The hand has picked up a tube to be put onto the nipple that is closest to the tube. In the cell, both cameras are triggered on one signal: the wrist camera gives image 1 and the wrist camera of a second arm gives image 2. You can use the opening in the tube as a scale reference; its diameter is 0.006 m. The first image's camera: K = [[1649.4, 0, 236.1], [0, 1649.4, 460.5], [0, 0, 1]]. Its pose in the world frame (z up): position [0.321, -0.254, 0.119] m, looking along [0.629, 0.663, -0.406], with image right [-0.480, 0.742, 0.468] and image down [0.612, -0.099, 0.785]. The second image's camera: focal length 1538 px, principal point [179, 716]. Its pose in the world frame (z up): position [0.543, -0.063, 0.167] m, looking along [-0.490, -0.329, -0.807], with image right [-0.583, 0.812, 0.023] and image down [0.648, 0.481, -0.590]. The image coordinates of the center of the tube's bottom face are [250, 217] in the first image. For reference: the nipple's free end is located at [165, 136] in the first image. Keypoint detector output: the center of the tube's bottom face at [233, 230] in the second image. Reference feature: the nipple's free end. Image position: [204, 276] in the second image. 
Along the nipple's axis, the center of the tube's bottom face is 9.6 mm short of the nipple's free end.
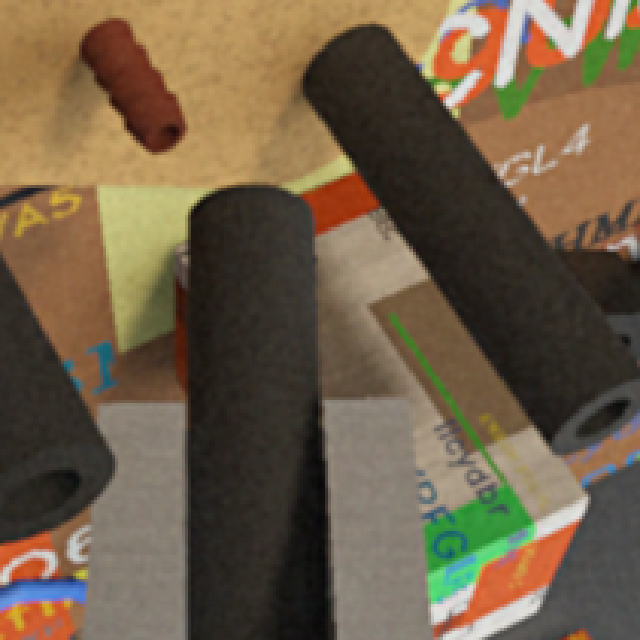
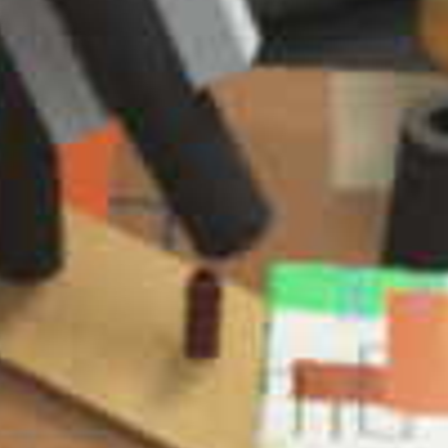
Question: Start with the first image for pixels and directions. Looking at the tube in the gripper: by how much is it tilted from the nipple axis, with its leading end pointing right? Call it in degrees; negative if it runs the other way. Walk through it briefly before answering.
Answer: Leading end at [250, 217]
30 mm back along its center line: [256, 530]
If it were straight, that would be at [424, 484]
The difference has a component of 165.4 px left
At about 12.29 px/mm, that's 165.4 / 12.29 = 13.5 mm
Its rear end leans asin(13.5 / 30) = 27° that way, so its leading end points right
So: 27
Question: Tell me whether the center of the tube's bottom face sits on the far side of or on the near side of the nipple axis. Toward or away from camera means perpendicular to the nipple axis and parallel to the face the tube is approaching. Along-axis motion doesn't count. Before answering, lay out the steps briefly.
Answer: The first image: leading end at [250, 217], nipple at [165, 136]
The second image: leading end at [233, 230], nipple at [204, 276]
Let g be the gap along the axis, d the offset away from the first image's camera, and s the offset to the right in the first image
s ≈ 2.4 mm
In the first image it looks 10.0 mm out along the axis: 0.82 g + 0.57 d - 0.01 s = 10.0
In the second image it looks 5.9 mm out along the axis: 0.79 g - 0.58 d + 0.19 s = 5.9
Solving: g = 9.6 mm, d = 3.7 mm
So: far side
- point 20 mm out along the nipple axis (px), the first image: [272, 303]
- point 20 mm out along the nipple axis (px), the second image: [210, 146]
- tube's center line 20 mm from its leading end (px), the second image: [165, 107]
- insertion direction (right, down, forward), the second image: [-0.02, 0.59, 0.81]
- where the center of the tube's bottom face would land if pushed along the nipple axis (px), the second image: [229, 290]
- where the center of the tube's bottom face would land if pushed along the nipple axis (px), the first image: [201, 141]
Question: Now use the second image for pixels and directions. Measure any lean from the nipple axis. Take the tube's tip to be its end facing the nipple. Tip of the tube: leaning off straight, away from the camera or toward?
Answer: Away
